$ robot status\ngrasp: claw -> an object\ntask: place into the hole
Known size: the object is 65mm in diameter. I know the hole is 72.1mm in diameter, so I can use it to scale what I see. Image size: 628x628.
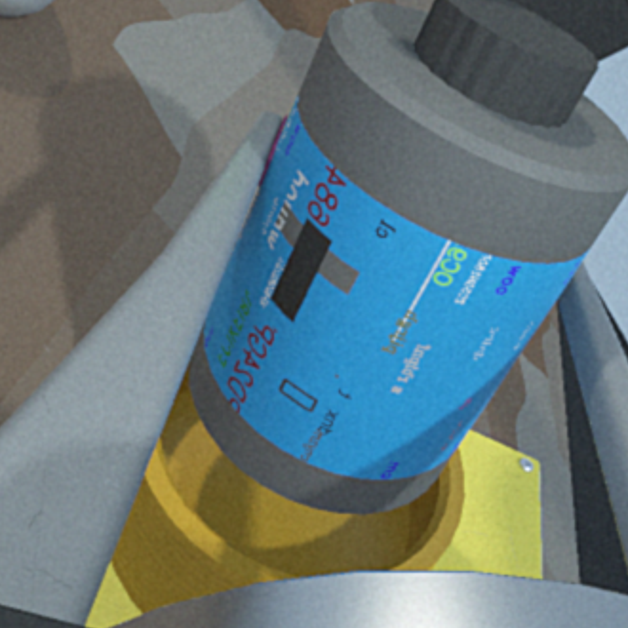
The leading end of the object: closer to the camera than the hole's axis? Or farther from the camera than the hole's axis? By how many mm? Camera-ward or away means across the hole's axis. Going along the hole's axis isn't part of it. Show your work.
Leading end at (322, 395), hole at (310, 429)
Gap along the axis ≈ 11.7 mm
Pushed straight in, it lands at (305, 428)
Its miss has a component of 2.1 px closer to the camera
Scale that way ≈ 3.08 px/mm
Offset = 2.1 / 3.08 = 0.7 mm
Answer: closer, 0.7 mm
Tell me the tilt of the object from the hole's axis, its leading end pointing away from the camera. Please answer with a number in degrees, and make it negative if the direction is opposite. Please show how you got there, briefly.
If it were straight, the object would be seen about 47° from end-on
It's seen about 47° from end-on
Its rear end leans 47 - 47 = 0°
Answer: 0
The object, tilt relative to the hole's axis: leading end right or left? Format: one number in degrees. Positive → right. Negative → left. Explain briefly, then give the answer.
Leading end at (322, 395)
50 mm back along its center line: (409, 233)
If it were straight, that would be at (409, 233)
The difference has a component of 0.3 px left
At about 4.74 px/mm, that's 0.3 / 4.74 = 0.1 mm
Its rear end leans asin(0.1 / 50) = 0° that way
Answer: 0
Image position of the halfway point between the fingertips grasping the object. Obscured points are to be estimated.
(418, 183)
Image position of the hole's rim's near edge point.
(247, 547)
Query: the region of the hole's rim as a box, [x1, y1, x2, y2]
[161, 323, 443, 571]
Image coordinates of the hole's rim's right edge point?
(439, 501)
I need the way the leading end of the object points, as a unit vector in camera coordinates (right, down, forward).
[-0.41, 0.81, 0.41]
